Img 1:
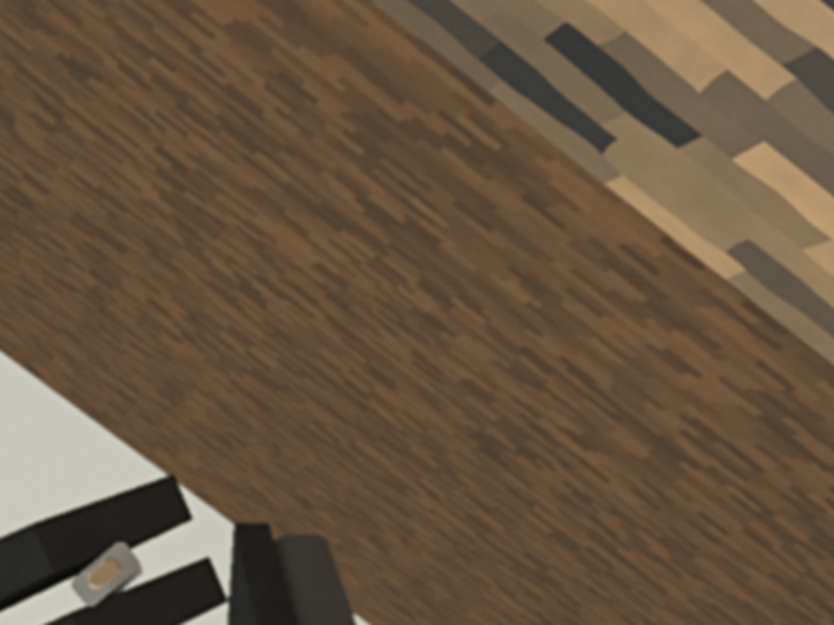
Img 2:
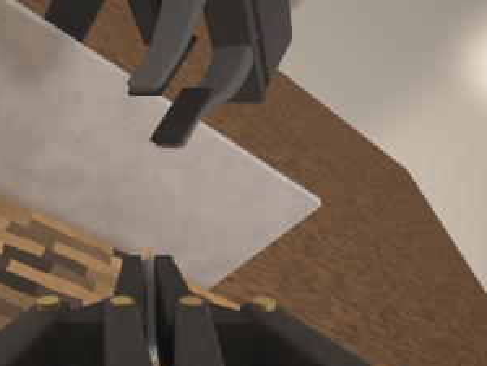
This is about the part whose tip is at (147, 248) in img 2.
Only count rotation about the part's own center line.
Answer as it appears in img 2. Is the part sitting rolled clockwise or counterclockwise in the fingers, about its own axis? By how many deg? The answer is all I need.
clockwise, 17°

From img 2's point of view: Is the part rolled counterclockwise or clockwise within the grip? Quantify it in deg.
clockwise, 17°
